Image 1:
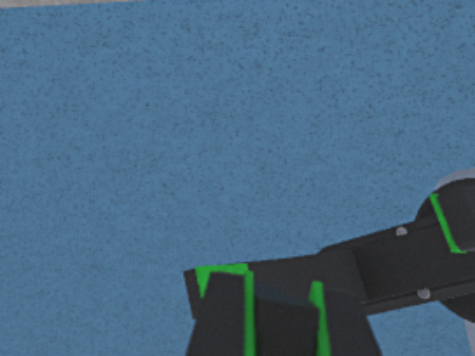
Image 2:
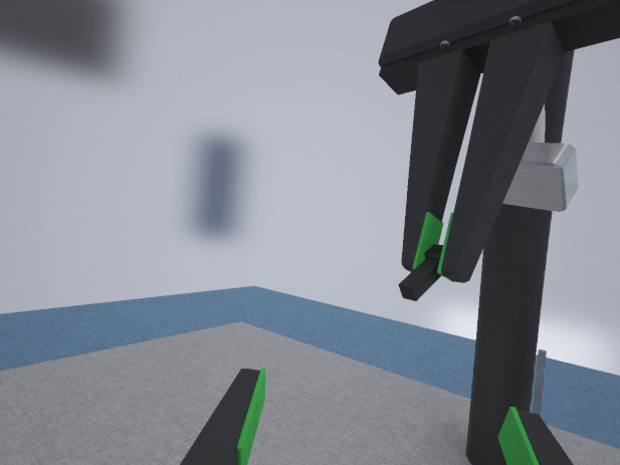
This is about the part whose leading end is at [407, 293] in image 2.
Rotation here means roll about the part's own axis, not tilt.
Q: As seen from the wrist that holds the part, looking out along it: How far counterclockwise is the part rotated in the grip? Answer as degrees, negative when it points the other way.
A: -0.8
